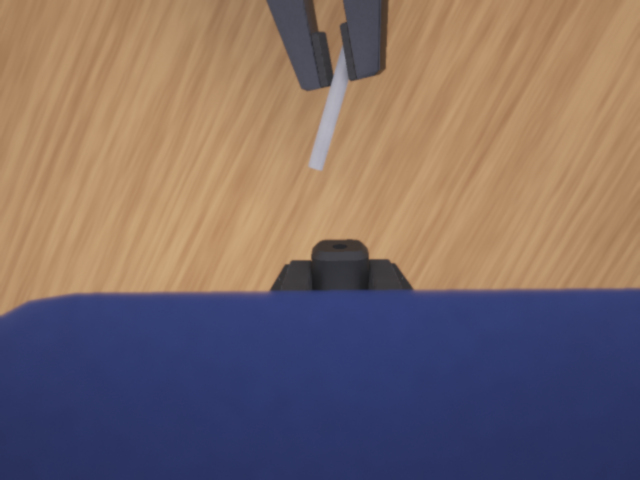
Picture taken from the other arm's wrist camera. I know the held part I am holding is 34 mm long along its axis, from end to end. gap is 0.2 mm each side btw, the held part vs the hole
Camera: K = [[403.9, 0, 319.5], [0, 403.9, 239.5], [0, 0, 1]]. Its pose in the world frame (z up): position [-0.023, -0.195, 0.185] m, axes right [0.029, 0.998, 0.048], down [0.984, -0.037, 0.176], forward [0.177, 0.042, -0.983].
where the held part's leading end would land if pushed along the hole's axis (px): (317, 247)
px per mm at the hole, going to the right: 3.2
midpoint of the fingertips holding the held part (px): (342, 83)

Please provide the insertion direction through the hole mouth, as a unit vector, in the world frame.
[0.99, 0.00, -0.14]

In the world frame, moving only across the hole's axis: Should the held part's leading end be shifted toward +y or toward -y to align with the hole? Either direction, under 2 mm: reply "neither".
+y

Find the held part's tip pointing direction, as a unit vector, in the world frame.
[0.95, -0.31, -0.10]

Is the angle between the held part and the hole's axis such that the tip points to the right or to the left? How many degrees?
17.7° left

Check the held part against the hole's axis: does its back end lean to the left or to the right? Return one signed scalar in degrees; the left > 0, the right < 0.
-17.7
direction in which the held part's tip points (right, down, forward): [-0.28, 0.93, 0.25]
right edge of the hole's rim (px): (347, 246)

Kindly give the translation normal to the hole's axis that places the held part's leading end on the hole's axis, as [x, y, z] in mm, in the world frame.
[0.0, 7.1, -0.1]
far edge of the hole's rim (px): (339, 244)
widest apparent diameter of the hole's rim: 15 px
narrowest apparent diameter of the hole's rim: 5 px

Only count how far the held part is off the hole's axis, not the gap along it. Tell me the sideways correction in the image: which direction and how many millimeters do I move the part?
Right, 7 mm

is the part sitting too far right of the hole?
no
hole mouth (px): (339, 246)
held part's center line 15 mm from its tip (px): (329, 117)
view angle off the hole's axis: 70.9°
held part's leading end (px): (315, 168)
